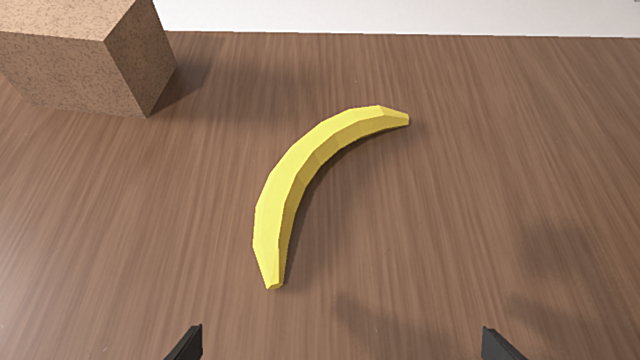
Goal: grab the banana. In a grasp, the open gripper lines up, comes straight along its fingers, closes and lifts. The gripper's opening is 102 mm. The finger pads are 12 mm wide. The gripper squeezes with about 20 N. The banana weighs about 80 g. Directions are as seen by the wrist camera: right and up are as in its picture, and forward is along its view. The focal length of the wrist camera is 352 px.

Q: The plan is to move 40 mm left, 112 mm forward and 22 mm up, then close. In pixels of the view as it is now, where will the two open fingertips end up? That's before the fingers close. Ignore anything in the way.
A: (199, 232) and (348, 233)

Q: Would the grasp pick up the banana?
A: Yes

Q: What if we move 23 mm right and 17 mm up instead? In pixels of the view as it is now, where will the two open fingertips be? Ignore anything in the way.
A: (266, 292) and (545, 295)

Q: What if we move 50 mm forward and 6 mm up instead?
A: (235, 281) and (436, 283)
